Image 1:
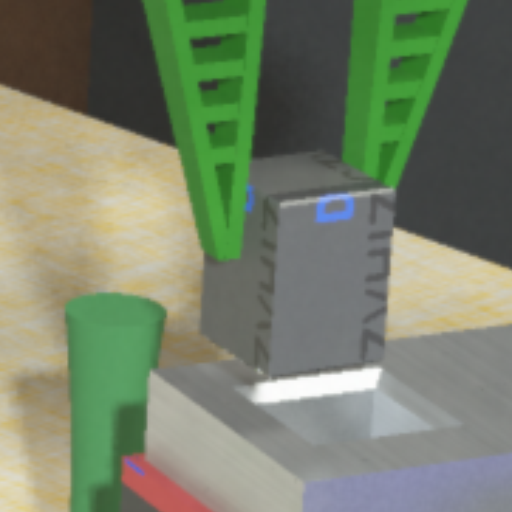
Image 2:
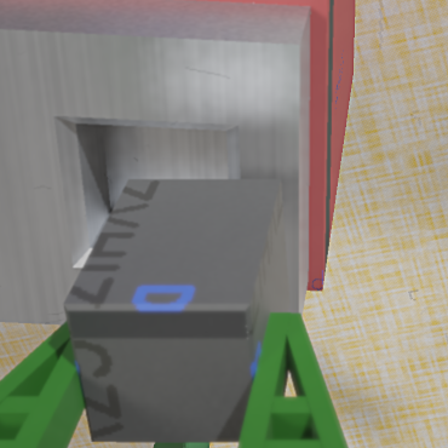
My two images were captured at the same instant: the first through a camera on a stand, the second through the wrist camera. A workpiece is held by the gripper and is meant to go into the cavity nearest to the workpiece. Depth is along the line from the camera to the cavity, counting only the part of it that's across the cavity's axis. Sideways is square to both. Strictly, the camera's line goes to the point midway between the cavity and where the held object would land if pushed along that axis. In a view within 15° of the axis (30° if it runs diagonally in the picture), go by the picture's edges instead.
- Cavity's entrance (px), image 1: x=348, y=406
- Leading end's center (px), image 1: x=290, y=349
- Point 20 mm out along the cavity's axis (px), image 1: x=357, y=272
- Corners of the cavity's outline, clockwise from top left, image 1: x=251, y=390, x=375, y=374, x=445, y=421, x=319, y=439
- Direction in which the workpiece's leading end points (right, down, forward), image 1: [-0.06, 0.93, 0.36]
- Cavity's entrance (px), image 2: x=152, y=198
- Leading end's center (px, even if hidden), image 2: x=212, y=240
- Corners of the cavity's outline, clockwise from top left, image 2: x=70, y=130, x=223, y=137, x=228, y=263, x=85, y=256
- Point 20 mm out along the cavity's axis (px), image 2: x=111, y=288
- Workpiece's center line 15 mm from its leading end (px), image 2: x=187, y=315
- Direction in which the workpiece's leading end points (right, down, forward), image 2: [0.00, -0.45, 0.89]
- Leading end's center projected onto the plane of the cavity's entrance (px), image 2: x=226, y=199
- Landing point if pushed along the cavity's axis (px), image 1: x=286, y=415

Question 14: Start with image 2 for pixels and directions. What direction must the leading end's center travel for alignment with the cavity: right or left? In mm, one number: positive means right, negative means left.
-9.2

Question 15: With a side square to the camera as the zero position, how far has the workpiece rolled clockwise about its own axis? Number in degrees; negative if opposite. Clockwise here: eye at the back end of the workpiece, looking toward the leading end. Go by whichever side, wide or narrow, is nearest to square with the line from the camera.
-20

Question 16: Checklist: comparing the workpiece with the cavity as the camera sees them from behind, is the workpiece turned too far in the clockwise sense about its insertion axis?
No

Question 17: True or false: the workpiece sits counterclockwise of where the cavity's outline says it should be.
True.

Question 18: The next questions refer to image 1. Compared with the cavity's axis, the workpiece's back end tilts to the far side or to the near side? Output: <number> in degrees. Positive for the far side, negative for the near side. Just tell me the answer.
0
